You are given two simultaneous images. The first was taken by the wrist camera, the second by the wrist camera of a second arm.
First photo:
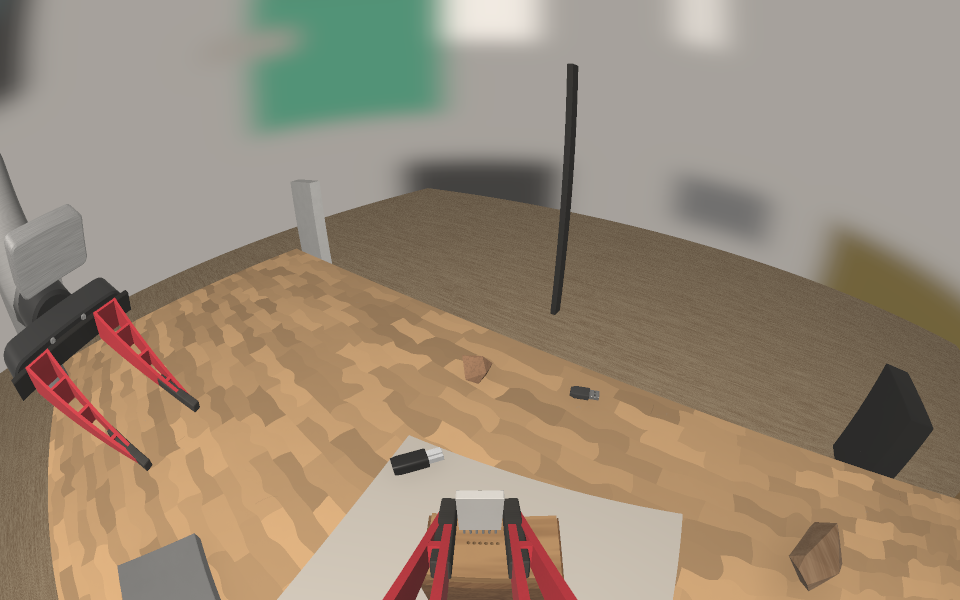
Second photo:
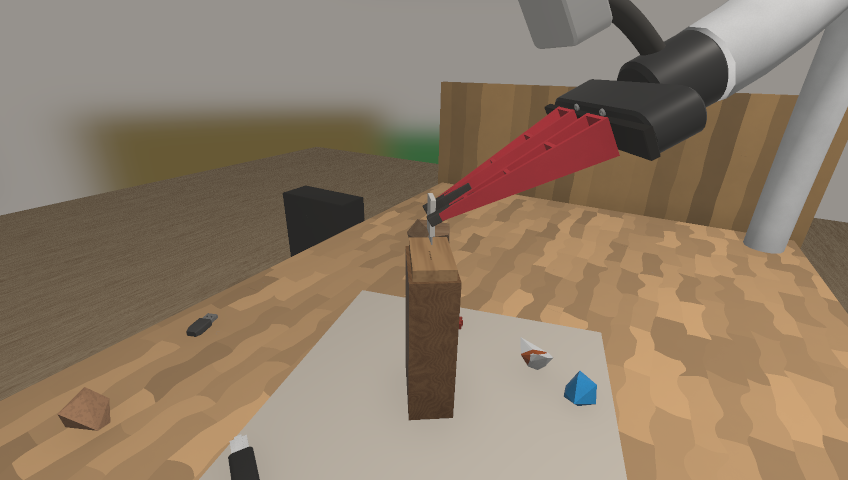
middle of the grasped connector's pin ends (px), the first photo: (480,532)
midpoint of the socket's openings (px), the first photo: (483,543)
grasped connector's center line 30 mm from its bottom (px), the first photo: (480,499)
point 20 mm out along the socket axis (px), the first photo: (483,525)
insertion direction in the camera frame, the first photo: [0.00, 0.87, 0.49]
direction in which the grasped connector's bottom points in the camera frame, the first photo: [0.00, 0.87, 0.49]
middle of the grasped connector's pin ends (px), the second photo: (430,241)
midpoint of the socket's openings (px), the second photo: (430,255)
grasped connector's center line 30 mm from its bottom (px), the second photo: (431,201)
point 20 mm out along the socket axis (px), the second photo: (430,229)
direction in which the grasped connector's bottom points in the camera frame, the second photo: [-0.02, 0.92, 0.40]
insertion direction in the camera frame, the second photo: [-0.02, 0.92, 0.40]
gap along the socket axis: 11.7 mm
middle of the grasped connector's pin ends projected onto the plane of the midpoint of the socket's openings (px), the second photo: (430,255)
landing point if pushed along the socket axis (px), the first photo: (480,542)
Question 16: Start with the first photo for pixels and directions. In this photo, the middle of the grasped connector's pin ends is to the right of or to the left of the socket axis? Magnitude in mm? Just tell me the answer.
left, 1.4 mm
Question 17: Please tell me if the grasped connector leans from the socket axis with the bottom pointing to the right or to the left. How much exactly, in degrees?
0.0°
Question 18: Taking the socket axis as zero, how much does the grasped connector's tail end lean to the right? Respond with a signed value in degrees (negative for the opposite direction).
0.0
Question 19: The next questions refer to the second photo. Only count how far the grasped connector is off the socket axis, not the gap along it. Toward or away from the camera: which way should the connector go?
Away from the camera
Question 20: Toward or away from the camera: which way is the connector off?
Toward the camera
